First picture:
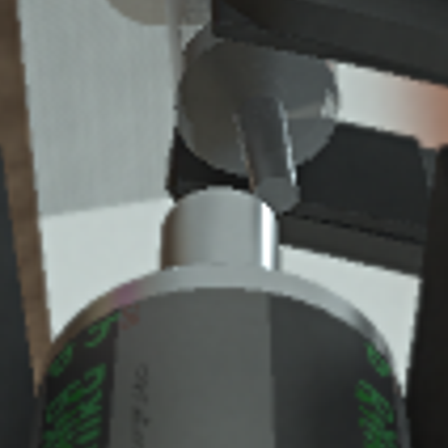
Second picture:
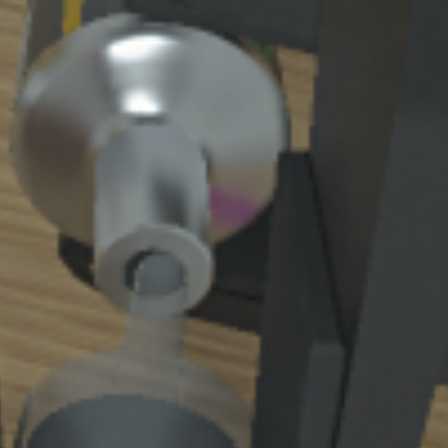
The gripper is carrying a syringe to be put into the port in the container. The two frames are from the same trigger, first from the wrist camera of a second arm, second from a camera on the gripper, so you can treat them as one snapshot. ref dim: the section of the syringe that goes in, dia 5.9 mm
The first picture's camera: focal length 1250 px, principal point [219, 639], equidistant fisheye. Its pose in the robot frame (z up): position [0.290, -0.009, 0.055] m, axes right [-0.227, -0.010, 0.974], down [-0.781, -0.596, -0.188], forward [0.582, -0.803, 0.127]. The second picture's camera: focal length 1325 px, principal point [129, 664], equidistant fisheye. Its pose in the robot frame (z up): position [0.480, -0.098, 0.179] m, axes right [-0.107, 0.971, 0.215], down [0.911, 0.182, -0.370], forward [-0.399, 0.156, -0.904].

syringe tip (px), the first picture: [275, 195]
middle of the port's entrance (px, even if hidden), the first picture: [219, 233]
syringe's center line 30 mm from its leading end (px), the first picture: [251, 76]
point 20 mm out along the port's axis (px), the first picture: [219, 126]
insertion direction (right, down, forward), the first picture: [0.00, 0.84, -0.55]
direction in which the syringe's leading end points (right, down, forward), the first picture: [0.07, 0.78, -0.62]
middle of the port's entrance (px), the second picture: [153, 274]
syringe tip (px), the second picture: [163, 272]
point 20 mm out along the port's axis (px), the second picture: [156, 410]
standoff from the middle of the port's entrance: 7.4 mm
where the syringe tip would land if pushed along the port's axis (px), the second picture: [162, 226]
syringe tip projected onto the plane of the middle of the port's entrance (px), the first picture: [278, 237]
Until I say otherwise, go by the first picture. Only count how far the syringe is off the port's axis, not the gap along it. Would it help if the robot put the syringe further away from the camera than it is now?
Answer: No
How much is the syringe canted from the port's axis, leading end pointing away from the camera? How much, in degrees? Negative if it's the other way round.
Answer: -5
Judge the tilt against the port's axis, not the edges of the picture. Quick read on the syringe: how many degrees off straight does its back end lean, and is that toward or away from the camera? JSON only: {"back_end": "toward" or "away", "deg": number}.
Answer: {"back_end": "away", "deg": 5}
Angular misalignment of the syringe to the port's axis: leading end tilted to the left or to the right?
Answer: right
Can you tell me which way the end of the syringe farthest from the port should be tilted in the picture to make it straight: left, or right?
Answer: Right
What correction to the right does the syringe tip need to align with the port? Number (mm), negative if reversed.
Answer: -5.9
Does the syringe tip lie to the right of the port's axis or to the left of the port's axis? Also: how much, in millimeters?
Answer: right, 5.9 mm
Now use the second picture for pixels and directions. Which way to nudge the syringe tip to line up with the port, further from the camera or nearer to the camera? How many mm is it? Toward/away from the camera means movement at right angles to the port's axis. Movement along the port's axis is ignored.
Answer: further, 5.9 mm
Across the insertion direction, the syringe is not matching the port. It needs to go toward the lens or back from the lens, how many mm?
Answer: Back from the lens, 5.9 mm.
